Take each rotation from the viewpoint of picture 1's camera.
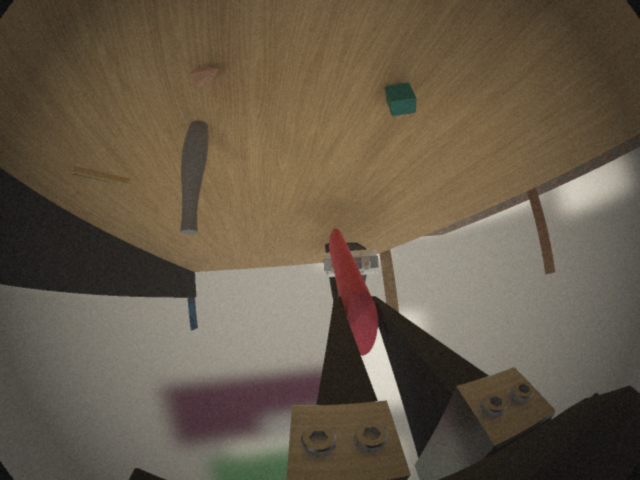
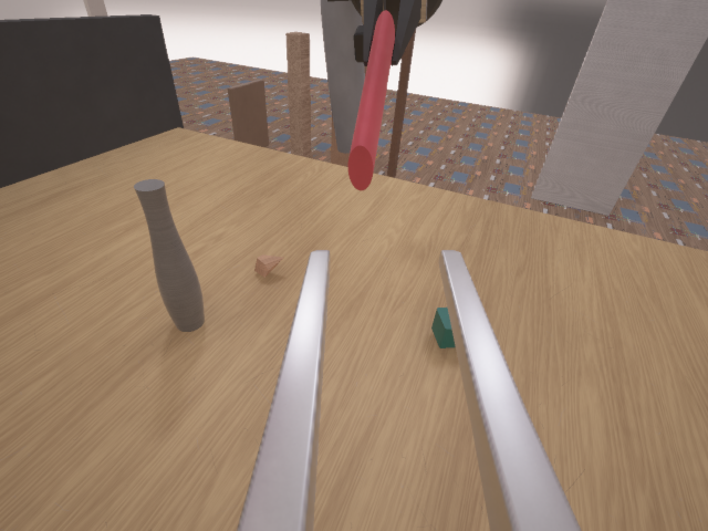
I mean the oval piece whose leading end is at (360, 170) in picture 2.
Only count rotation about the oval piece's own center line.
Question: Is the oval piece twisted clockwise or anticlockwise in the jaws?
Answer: Anticlockwise
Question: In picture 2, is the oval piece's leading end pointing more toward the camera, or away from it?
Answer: Toward
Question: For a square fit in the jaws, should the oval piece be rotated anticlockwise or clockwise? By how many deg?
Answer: Clockwise, 6 degrees
